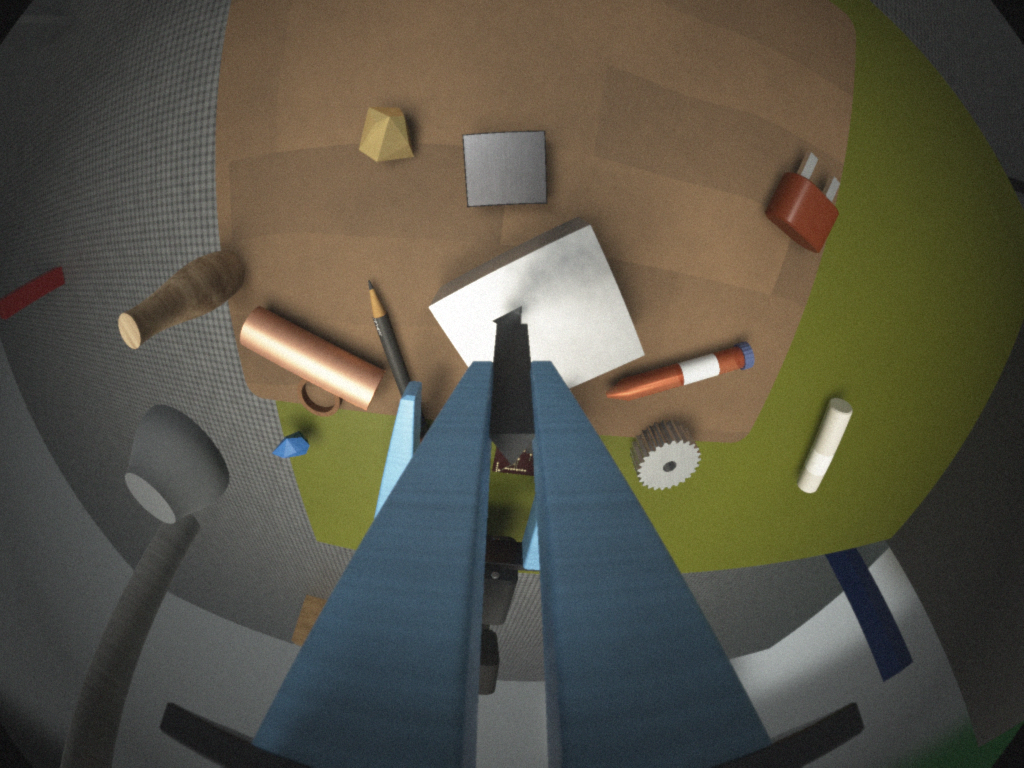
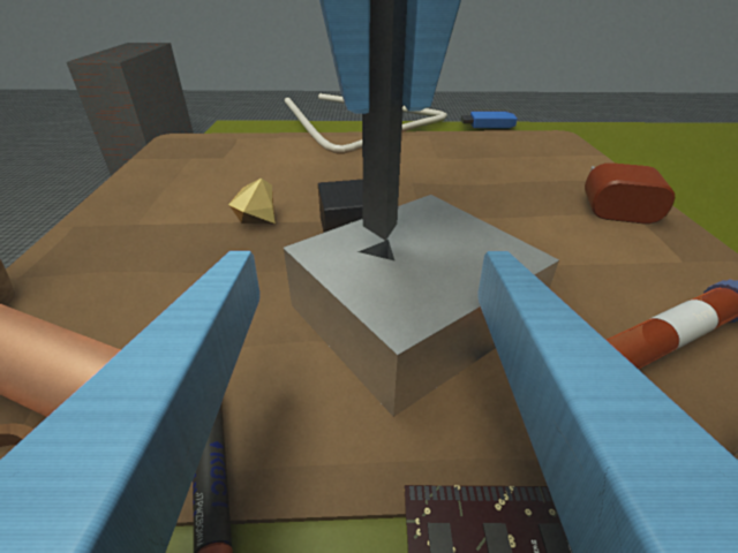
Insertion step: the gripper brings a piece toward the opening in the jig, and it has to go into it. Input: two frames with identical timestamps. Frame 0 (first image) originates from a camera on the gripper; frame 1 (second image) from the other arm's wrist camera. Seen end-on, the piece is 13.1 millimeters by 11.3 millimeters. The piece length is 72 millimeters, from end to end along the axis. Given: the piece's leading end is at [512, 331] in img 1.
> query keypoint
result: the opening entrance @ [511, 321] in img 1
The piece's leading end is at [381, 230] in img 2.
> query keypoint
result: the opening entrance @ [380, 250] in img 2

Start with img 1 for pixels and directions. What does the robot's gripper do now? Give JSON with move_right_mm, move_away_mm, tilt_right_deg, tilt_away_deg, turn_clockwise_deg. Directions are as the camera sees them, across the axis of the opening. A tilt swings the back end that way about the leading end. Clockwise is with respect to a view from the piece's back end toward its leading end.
{"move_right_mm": -0.3, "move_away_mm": -0.7, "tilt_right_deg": 0, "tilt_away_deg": 0, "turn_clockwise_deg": -28}

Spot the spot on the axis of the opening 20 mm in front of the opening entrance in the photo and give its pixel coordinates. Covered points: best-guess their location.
[511, 340]

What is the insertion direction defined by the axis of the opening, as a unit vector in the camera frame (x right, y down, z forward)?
[0.00, -0.53, 0.85]

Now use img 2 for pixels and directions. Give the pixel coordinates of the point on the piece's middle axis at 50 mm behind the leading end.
[385, 82]

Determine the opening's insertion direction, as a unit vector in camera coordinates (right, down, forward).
[0.00, 0.80, 0.60]

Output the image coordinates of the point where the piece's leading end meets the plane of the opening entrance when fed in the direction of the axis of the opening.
[381, 251]

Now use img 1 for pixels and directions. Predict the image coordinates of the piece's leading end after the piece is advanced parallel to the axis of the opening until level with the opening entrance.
[512, 323]
